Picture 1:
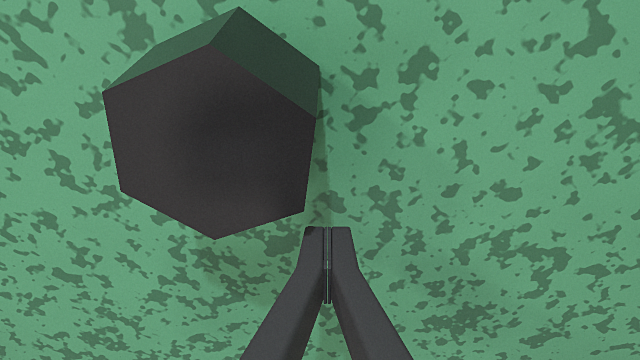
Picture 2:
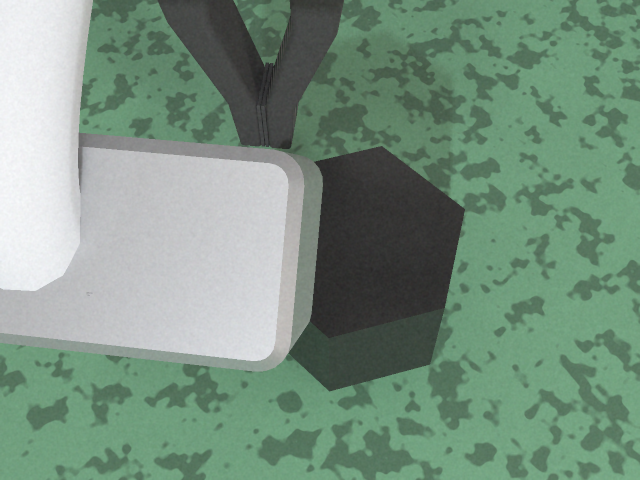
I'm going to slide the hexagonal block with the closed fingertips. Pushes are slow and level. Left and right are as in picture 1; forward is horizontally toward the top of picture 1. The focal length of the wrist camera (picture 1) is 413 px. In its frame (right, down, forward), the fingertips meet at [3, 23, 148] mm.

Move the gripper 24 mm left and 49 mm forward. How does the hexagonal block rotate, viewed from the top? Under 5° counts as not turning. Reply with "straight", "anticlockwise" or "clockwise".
anticlockwise

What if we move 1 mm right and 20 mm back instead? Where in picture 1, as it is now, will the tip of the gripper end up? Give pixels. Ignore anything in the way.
[330, 282]

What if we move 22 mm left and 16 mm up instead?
[260, 277]
